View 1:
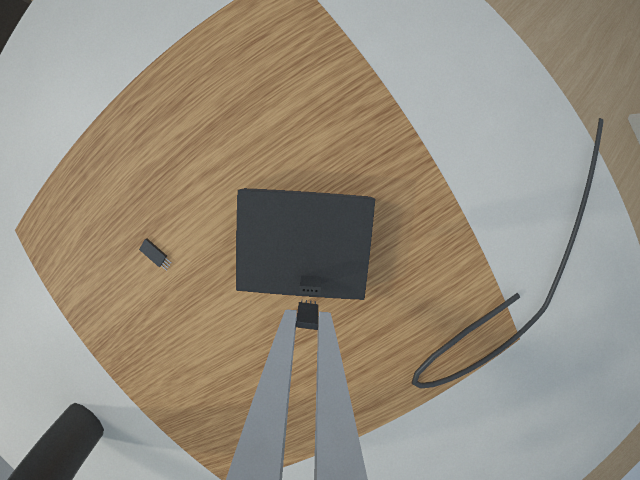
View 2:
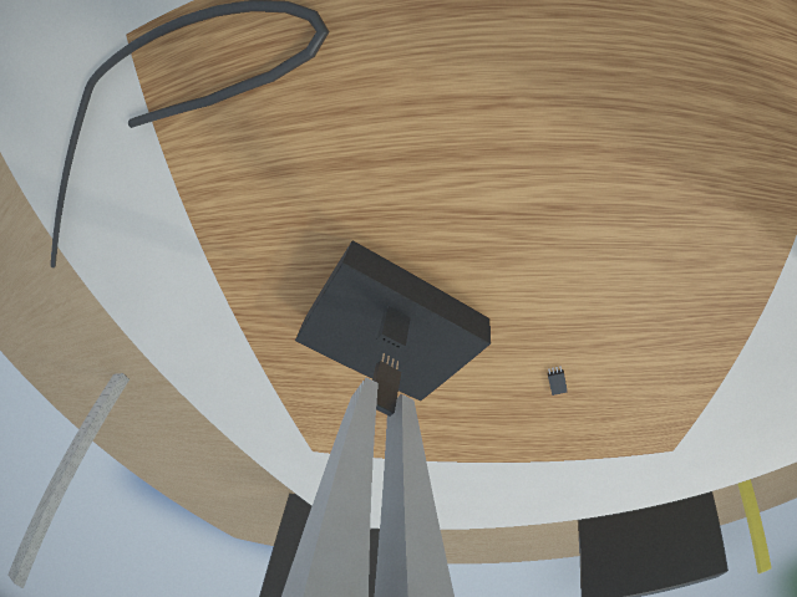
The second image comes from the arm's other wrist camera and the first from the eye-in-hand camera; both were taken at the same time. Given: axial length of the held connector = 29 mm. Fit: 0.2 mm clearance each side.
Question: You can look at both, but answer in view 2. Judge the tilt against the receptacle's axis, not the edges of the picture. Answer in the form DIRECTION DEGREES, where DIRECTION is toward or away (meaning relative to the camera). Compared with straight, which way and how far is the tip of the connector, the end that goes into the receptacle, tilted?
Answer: away 3

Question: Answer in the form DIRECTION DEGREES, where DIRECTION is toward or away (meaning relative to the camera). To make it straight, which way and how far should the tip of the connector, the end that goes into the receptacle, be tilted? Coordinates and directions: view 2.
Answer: toward 3

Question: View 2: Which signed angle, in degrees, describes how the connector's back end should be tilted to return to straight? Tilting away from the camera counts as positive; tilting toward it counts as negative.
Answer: +3°

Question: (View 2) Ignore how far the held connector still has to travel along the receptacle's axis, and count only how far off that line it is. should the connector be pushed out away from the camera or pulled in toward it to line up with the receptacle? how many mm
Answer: pushed out away from the camera, 2 mm

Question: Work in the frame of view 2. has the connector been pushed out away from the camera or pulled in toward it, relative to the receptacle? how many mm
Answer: pulled in toward the camera, 2 mm

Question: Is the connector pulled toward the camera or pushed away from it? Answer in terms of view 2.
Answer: pulled

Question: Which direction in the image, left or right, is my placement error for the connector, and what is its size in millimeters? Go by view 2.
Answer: Right, 1 mm
